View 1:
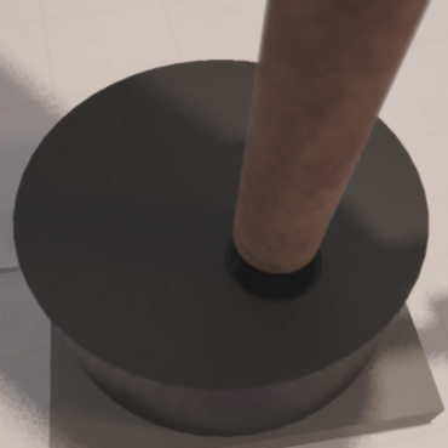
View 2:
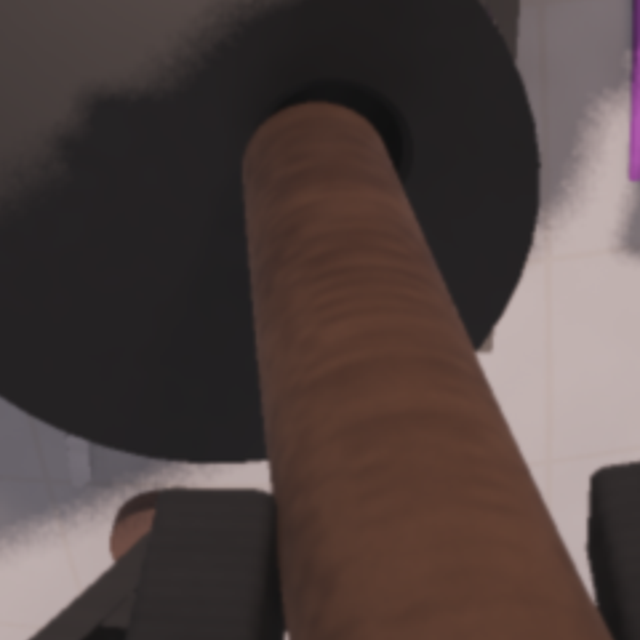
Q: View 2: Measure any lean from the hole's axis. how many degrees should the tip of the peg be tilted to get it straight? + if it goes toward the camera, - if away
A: +3°
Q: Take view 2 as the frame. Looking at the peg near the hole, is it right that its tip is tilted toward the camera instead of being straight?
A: No
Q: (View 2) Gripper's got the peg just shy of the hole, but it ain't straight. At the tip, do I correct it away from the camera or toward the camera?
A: Toward
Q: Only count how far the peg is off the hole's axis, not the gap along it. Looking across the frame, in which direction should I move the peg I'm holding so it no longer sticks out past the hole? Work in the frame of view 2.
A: To the right.
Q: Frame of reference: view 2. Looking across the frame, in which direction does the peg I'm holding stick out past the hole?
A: To the left.
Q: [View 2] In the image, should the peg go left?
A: No
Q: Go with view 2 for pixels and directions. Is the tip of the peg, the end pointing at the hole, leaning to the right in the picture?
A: No
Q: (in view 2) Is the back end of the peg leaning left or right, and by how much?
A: Right, 6°
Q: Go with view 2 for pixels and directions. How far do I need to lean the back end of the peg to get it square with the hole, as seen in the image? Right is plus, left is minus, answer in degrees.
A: -6°
